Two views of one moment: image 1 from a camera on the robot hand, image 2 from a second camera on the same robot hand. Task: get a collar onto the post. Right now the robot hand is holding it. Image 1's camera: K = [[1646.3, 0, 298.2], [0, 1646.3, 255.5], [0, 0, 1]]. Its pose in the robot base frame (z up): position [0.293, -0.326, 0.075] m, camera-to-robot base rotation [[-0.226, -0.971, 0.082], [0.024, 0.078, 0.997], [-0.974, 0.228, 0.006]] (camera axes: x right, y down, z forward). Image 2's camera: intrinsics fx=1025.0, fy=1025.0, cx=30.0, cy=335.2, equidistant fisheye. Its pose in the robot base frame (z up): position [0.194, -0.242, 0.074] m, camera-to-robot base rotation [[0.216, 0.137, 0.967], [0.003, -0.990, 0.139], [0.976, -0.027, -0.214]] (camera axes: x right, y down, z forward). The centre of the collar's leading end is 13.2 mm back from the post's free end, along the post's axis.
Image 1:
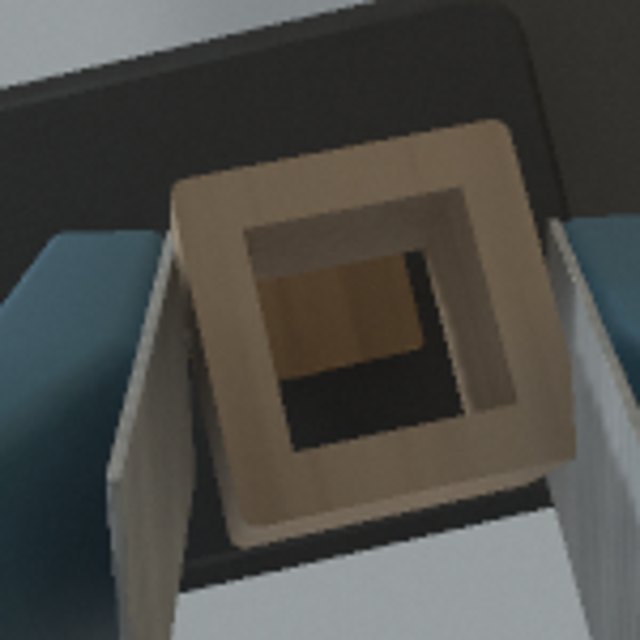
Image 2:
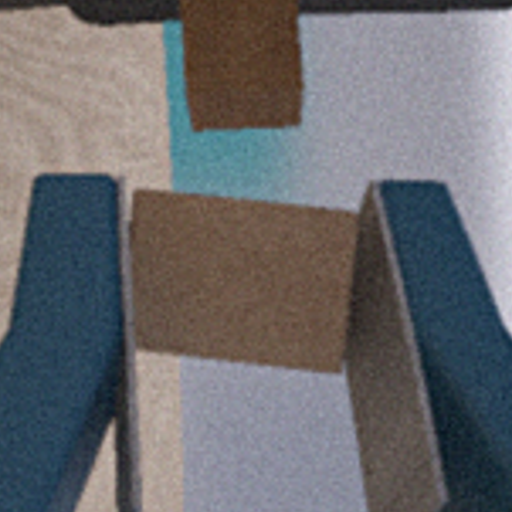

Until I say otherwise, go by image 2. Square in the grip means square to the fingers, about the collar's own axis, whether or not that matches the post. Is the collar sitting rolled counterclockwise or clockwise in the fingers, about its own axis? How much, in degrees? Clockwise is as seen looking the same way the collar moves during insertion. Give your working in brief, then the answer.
Across its leading end, its midline runs from [144, 200] to [349, 222]
Square in the fingers, that would run from [143, 198] to [345, 224]
So it's rolled about 12° counterclockwise
Final answer: 12° counterclockwise

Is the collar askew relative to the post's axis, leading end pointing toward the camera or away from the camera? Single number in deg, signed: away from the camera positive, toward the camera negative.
-8

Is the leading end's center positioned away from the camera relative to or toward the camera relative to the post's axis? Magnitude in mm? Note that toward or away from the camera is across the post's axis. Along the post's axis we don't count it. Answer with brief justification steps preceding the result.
Leading end at [246, 211], post at [245, 110]
Gap along the axis ≈ 13.2 mm
Pushed straight on, it lands at [240, 88]
Its miss has a component of 21.9 px toward the camera
Scale that way ≈ 3.32 px/mm
Offset = 21.9 / 3.32 = 6.6 mm
Final answer: 6.6 mm toward
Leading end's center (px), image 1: [351, 363]
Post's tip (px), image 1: [324, 281]
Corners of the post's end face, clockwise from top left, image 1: [224, 220], [385, 182], [424, 344], [261, 382]
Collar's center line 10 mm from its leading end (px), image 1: [369, 332]
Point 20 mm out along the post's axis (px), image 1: [321, 262]
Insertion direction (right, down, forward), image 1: [0.02, 0.08, 1.00]
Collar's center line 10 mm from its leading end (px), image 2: [236, 310]
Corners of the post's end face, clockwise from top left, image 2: [184, 92], [304, 87], [300, 127], [192, 131]
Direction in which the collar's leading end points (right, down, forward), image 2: [0.11, -0.99, -0.03]
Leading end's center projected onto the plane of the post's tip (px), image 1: [349, 365]

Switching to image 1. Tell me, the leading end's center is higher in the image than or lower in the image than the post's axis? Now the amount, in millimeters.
6.3 mm lower

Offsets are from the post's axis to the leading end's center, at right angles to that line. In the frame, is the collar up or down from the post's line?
It's down from the line in the frame.
